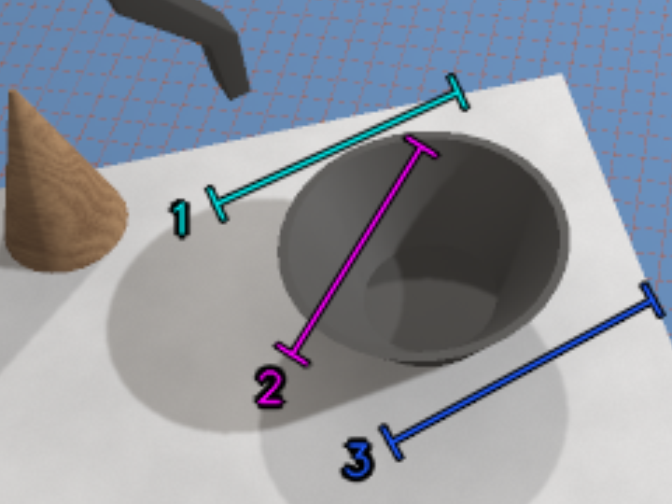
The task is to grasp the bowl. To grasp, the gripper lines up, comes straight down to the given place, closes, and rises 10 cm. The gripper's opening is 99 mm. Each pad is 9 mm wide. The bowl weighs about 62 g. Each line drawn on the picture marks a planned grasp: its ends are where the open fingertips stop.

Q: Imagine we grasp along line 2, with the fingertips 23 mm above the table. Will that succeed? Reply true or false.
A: true
